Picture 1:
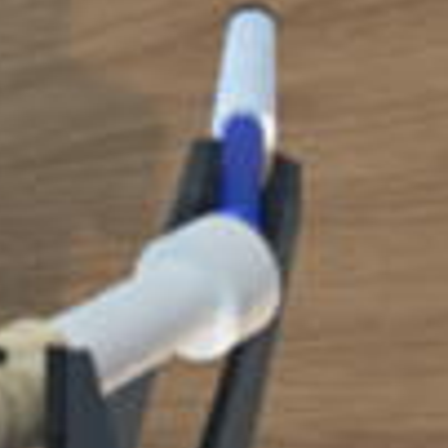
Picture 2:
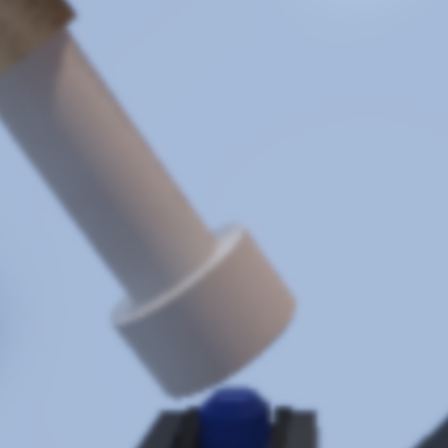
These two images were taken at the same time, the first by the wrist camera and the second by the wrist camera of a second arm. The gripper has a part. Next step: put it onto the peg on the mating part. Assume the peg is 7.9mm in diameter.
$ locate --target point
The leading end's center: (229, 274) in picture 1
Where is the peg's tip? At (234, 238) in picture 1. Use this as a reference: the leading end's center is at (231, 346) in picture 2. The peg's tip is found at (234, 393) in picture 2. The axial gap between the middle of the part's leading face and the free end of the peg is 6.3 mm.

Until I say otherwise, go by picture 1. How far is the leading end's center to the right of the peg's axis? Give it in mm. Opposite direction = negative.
0

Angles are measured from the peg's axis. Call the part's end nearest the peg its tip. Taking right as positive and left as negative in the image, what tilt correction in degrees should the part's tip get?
-33.0°

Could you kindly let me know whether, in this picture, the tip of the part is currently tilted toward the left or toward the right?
The tip is tilted toward the right.

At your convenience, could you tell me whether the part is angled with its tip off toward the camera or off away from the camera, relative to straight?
Toward

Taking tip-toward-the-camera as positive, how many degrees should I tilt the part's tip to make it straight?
-2.0 degrees

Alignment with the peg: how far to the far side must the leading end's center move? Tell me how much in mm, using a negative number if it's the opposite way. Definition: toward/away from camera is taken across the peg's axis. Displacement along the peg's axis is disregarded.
-3

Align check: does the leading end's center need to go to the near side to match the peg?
Yes
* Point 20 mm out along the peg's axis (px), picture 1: (228, 298)
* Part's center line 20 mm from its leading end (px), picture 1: (138, 324)
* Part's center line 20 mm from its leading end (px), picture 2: (120, 195)
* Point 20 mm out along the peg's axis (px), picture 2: (228, 214)
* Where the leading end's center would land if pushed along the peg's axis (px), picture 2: (233, 402)
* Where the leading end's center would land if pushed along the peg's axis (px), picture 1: (231, 256)
